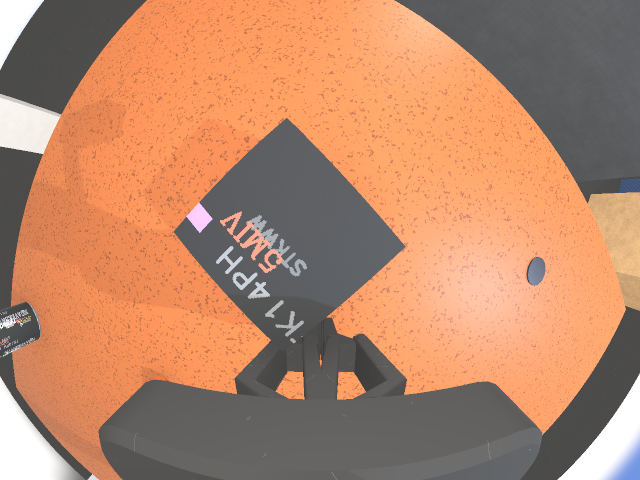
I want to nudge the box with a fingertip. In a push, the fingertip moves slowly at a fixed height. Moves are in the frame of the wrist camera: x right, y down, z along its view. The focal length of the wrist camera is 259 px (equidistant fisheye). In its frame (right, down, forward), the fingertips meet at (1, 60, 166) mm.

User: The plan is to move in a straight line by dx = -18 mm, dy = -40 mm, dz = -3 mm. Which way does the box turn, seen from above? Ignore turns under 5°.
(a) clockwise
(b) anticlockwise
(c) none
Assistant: a

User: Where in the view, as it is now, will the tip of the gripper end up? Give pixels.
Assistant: (293, 271)

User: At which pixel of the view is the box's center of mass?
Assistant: (292, 233)
